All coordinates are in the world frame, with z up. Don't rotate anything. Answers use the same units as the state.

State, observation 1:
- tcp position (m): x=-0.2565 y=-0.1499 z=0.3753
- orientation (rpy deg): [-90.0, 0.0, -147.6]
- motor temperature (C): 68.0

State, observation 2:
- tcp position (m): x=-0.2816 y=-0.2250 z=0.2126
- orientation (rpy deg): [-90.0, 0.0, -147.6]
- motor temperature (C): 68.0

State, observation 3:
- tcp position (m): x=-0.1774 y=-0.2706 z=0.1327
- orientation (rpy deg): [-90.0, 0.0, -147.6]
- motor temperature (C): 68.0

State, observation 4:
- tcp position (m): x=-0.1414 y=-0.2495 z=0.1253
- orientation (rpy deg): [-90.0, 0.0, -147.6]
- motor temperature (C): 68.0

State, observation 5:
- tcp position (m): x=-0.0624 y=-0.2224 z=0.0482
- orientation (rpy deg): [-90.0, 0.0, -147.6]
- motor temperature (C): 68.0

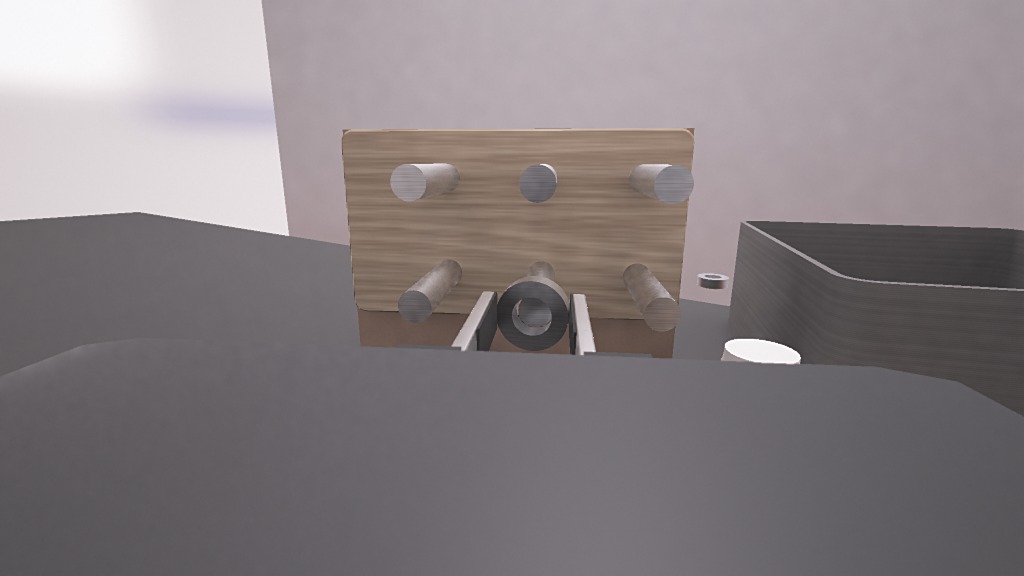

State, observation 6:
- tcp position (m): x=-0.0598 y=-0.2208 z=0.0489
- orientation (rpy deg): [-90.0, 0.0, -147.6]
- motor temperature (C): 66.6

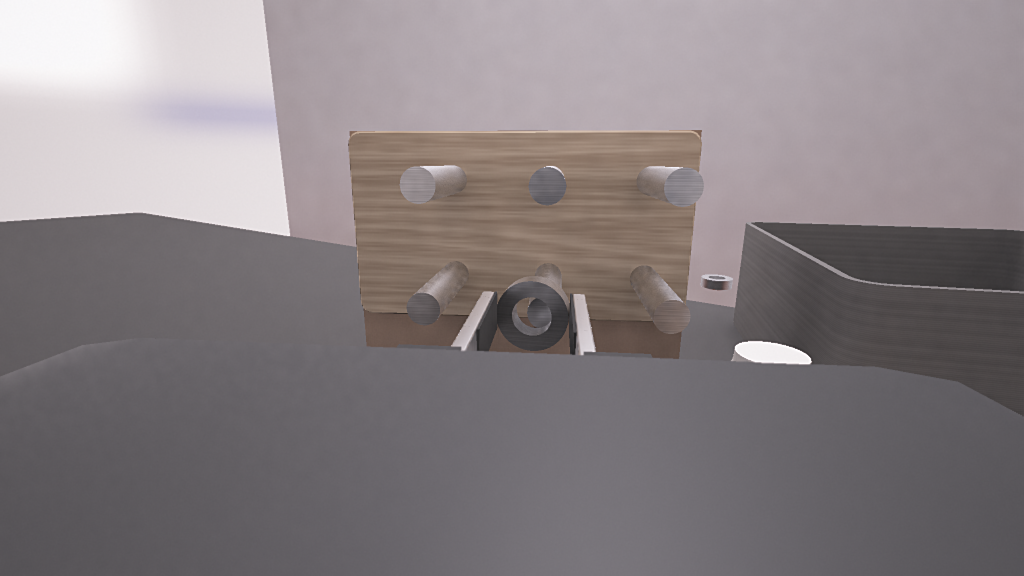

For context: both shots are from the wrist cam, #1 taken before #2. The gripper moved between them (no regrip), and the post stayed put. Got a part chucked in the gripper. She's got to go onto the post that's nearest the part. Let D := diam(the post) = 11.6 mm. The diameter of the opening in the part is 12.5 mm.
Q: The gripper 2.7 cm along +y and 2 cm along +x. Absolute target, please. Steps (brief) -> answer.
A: Now at x=-0.0598 y=-0.2208 z=0.0489
Move by x=0.0200 y=0.0270 z=0.0000
x: -0.0598 + 0.0200 = -0.0398
y: -0.2208 + 0.0270 = -0.1938
z: 0.0489 + 0.0000 = 0.0489
Answer: x=-0.0398 y=-0.1938 z=0.0489
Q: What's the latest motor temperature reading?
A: 66.6 C
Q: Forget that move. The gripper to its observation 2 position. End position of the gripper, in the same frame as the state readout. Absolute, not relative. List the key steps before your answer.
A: Now at x=-0.0598 y=-0.2208 z=0.0489
Move by x=-0.2218 y=-0.0042 z=0.1637
x: -0.0598 - 0.2218 = -0.2816
y: -0.2208 - 0.0042 = -0.2250
z: 0.0489 + 0.1637 = 0.2126
Answer: x=-0.2816 y=-0.2250 z=0.2126
